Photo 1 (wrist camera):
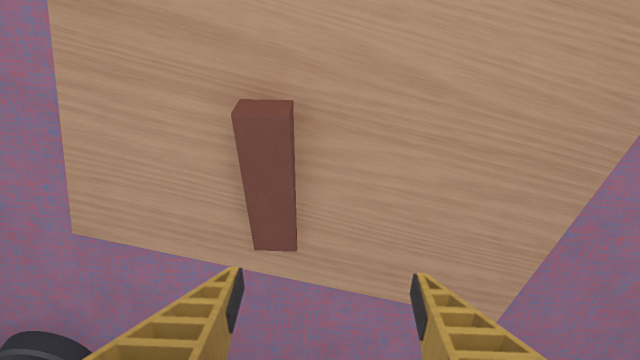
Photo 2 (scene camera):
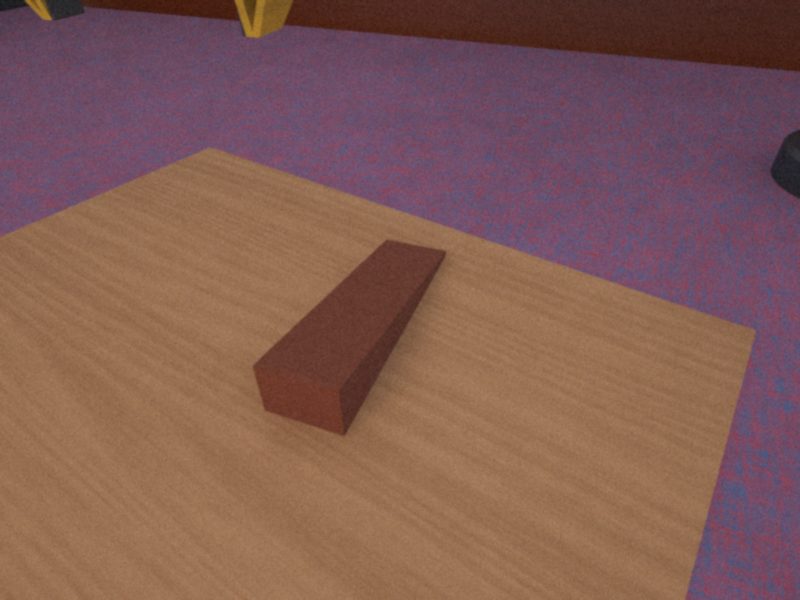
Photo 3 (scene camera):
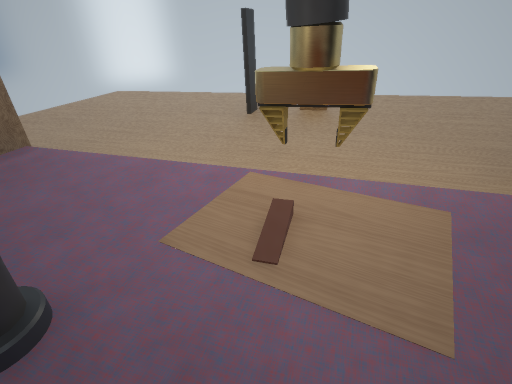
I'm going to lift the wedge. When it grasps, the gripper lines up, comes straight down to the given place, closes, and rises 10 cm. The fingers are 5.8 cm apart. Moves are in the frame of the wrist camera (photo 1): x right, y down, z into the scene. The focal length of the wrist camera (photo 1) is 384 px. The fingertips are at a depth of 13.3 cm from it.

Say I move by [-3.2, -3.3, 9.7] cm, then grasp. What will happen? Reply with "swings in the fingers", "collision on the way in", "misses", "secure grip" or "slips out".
misses
